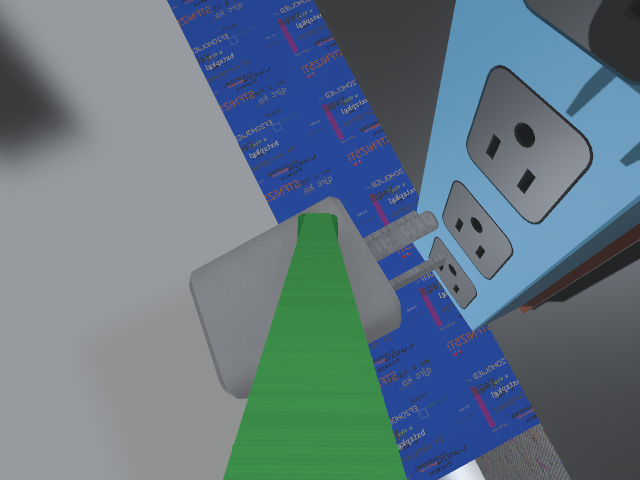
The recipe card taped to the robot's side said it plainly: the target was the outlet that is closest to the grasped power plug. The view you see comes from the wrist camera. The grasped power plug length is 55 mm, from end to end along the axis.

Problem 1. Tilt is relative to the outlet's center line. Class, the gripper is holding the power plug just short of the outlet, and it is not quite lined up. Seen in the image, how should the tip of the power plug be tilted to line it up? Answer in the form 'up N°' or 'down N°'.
down 2°
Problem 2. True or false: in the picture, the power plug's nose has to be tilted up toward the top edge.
False
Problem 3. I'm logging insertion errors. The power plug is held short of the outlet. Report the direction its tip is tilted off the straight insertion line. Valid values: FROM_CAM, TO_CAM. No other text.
TO_CAM
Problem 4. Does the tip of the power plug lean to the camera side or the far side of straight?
It leans to the camera side, by 4°.
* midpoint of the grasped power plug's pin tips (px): (432, 228)
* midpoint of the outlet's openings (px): (515, 151)
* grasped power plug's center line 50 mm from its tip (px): (249, 328)
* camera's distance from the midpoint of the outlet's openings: 10.2 cm
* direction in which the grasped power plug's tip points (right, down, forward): [0.88, -0.48, -0.02]
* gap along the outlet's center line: 27 mm
